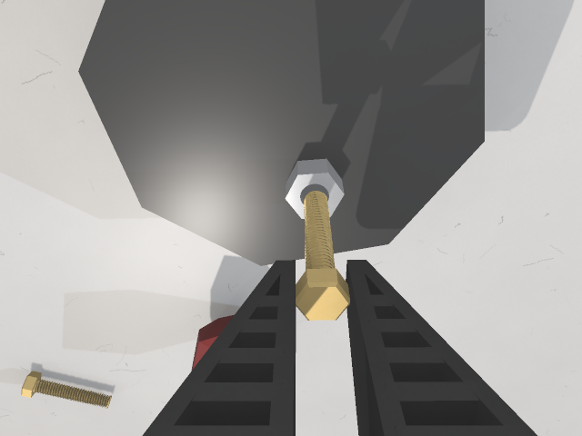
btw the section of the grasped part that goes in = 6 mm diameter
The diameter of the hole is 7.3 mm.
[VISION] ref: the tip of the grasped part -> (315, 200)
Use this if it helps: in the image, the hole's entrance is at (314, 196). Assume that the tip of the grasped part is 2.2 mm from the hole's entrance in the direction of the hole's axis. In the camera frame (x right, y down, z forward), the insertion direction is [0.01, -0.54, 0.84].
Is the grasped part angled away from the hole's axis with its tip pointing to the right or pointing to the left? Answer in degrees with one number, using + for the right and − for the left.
0
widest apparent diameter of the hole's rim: 29 px
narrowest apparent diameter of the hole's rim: 25 px
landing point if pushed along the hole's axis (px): (315, 196)
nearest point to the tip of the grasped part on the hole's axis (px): (314, 201)
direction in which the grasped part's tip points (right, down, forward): [0.01, -0.54, 0.84]
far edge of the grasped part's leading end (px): (316, 210)
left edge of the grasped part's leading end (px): (304, 201)
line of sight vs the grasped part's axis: 31°
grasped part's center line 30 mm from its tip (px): (320, 279)
